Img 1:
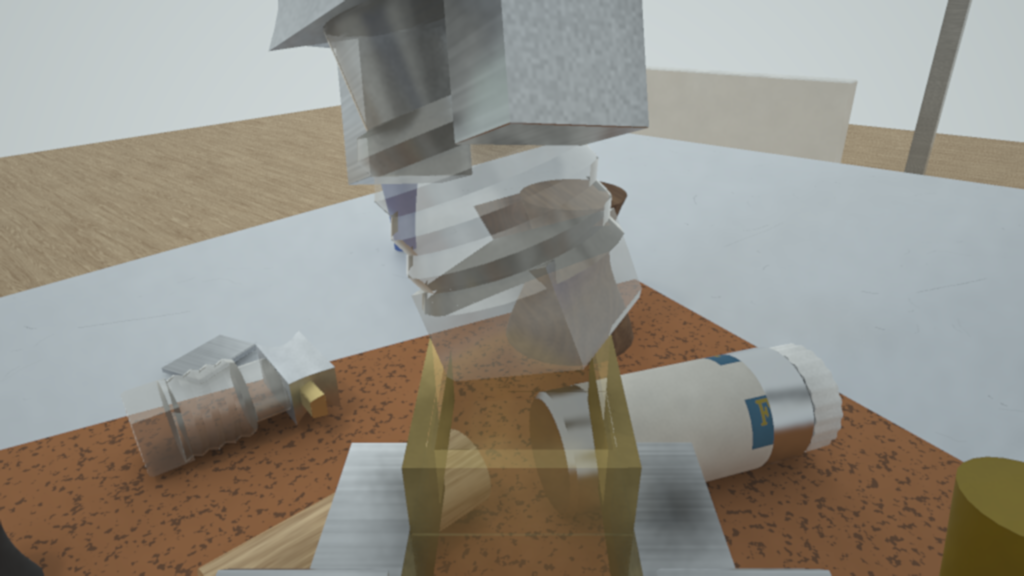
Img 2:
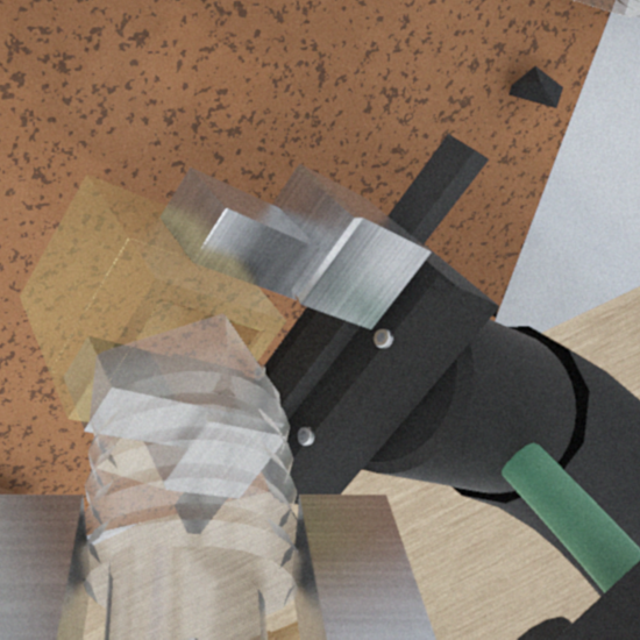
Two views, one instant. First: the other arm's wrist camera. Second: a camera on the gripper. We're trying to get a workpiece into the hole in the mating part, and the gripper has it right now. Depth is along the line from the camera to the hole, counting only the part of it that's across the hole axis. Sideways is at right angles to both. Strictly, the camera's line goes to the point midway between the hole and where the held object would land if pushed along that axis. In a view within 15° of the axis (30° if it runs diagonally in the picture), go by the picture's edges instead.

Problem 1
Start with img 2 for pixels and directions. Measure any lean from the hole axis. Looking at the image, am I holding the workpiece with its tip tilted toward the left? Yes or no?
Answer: No
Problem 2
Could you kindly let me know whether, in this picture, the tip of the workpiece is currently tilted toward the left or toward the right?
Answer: The tip is tilted toward the right.
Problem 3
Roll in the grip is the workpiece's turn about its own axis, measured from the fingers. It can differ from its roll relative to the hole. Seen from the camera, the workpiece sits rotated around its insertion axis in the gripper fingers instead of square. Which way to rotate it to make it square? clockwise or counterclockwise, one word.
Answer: clockwise
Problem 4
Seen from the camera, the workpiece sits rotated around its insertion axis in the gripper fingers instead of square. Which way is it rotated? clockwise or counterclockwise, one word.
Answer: counterclockwise
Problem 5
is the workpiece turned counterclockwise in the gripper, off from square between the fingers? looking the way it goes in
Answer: yes
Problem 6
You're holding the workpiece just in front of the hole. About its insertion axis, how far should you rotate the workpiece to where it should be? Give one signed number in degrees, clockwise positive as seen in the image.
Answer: -28°
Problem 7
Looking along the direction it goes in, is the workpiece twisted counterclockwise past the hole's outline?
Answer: No.
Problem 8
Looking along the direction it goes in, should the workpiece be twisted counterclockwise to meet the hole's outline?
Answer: Yes.
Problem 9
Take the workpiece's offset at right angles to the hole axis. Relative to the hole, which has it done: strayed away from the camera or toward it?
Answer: toward
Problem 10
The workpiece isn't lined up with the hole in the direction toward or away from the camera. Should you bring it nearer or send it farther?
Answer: Farther
